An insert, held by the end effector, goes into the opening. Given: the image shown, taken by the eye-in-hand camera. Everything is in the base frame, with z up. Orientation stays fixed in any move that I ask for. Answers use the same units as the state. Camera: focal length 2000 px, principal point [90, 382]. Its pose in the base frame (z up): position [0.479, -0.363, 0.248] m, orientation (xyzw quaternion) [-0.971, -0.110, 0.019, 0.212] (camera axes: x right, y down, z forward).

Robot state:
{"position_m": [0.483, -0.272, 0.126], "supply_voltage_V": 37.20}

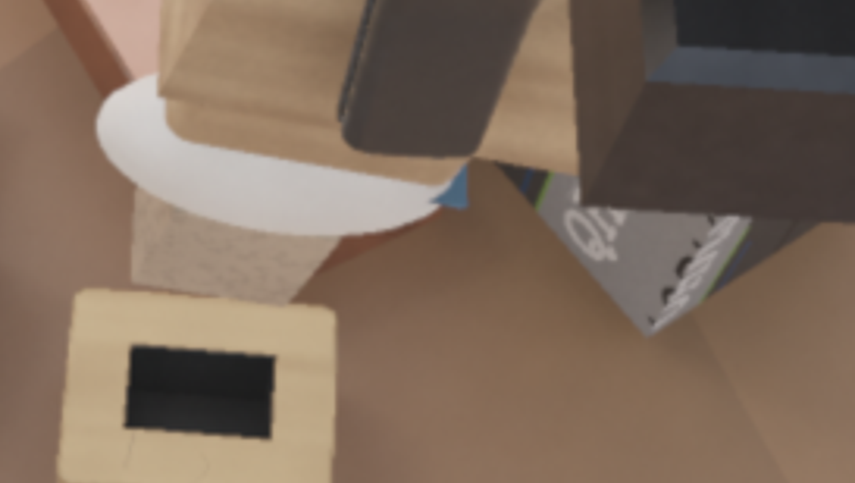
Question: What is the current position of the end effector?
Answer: [0.483, -0.272, 0.126]
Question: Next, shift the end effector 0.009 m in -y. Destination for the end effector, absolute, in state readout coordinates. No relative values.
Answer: [0.483, -0.281, 0.126]
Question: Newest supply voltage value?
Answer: 37.20 V
